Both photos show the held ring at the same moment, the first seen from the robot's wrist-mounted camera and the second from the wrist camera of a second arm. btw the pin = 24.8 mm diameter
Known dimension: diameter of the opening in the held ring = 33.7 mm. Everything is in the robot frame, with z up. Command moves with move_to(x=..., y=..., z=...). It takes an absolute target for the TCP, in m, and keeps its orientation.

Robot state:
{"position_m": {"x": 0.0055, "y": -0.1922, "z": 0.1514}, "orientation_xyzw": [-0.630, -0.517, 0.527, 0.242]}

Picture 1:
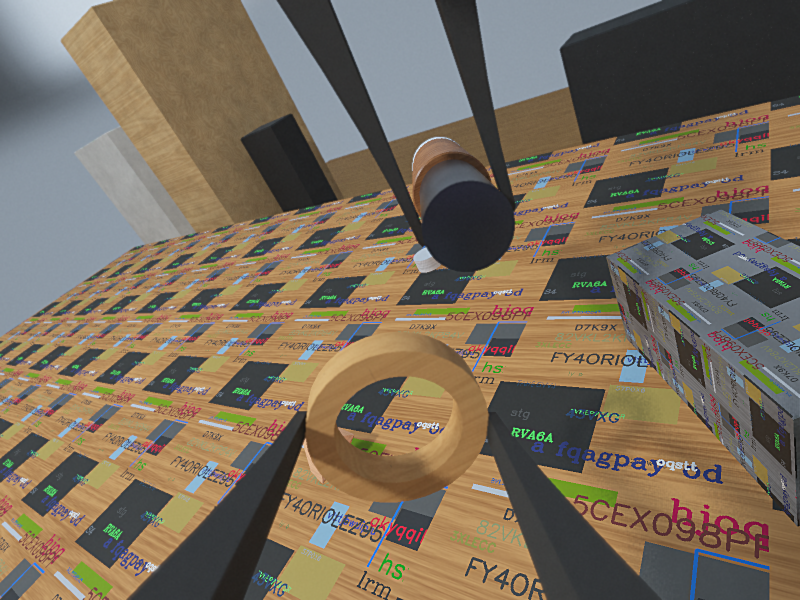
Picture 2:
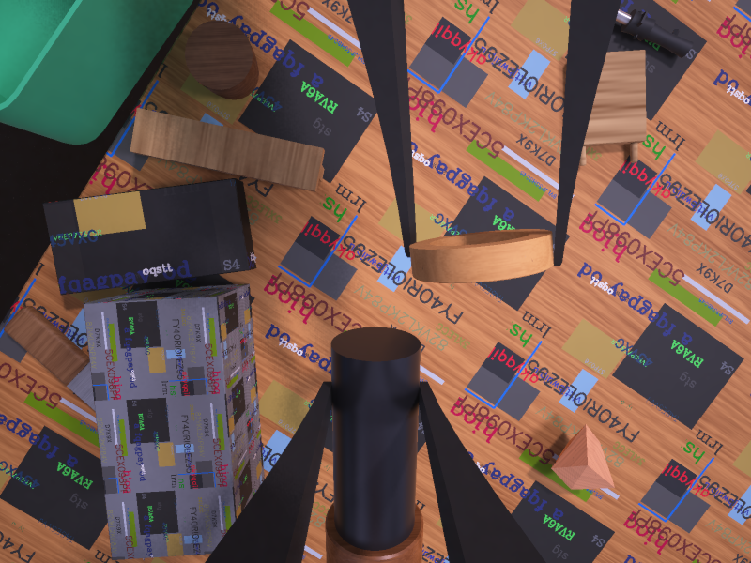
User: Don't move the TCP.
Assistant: move_to(x=0.0055, y=-0.1922, z=0.1514)
